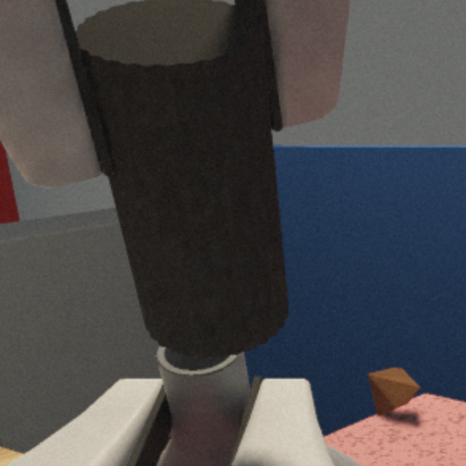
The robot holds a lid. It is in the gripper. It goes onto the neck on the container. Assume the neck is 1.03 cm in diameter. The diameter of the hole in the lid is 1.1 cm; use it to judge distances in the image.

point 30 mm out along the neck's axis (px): (143, 98)
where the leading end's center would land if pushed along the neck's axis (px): (230, 377)
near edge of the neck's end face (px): (204, 374)
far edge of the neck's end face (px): (194, 325)
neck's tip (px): (199, 349)
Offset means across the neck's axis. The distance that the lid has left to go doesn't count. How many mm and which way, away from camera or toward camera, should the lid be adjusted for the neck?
7 mm away from the camera.
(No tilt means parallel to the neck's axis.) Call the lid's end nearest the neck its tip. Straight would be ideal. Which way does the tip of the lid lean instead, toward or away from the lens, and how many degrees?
Away from the lens, 2.6°
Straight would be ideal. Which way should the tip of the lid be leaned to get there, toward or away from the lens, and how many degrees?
Toward the lens, 2.6°
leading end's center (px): (217, 313)
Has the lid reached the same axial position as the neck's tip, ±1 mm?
no
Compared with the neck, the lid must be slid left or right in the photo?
Left
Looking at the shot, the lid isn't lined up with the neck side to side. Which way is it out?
Right
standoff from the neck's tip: 9 mm
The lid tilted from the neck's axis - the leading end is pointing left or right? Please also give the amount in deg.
left, 1.2°
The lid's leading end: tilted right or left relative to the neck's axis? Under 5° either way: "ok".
ok
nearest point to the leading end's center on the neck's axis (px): (185, 285)
